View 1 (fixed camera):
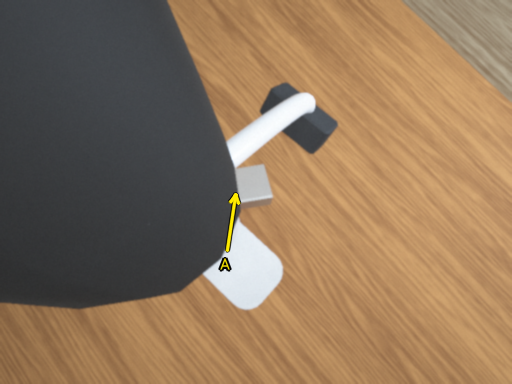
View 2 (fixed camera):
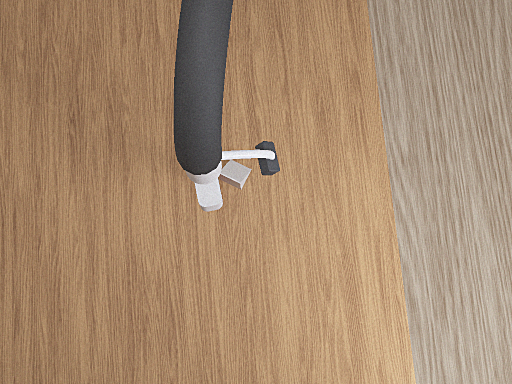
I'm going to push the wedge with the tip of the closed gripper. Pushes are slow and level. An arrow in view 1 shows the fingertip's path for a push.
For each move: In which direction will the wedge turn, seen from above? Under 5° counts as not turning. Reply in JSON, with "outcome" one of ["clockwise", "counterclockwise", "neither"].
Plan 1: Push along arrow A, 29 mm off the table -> {"outcome": "clockwise"}
